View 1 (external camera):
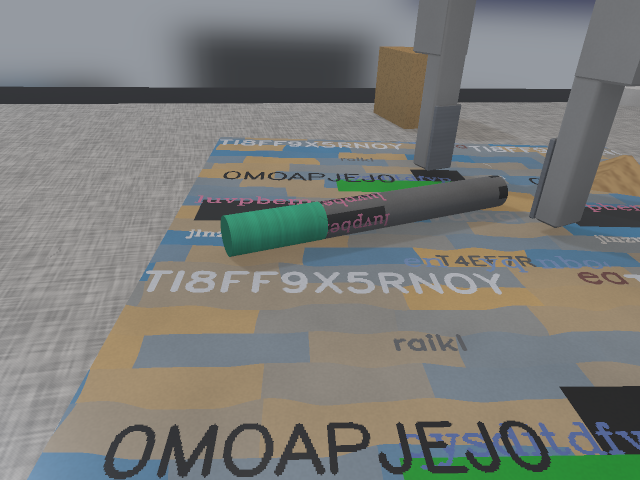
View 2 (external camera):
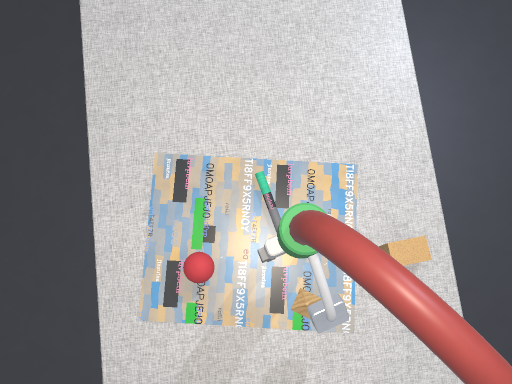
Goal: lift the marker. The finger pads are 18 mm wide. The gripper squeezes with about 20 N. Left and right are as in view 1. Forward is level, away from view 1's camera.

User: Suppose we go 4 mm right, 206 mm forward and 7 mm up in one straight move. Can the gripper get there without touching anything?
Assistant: No
